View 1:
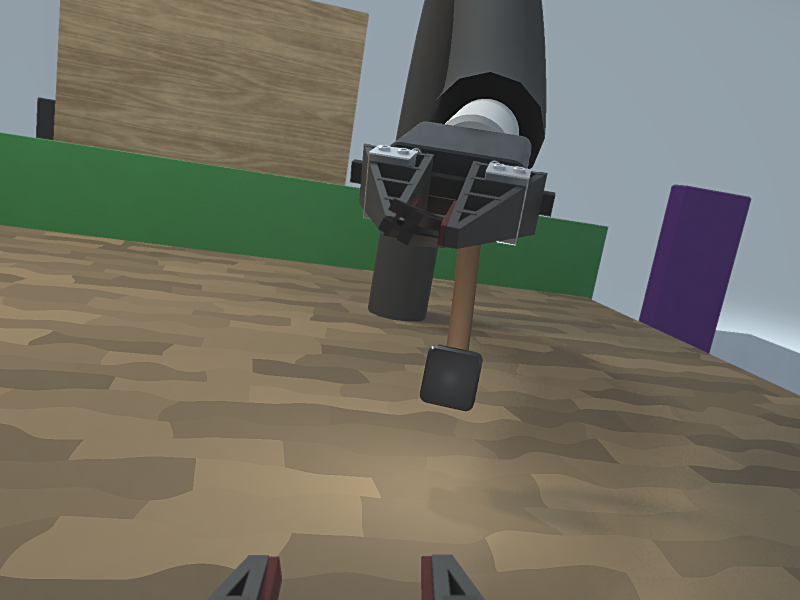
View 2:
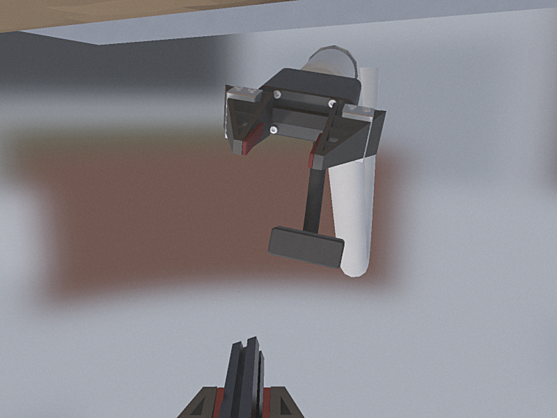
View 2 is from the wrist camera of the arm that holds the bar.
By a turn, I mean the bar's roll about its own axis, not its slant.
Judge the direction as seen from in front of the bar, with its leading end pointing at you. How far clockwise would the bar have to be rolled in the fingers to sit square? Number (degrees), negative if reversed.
-18
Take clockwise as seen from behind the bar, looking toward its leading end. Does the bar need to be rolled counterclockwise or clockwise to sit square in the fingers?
clockwise
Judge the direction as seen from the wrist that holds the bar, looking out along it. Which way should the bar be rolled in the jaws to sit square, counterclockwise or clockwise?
clockwise
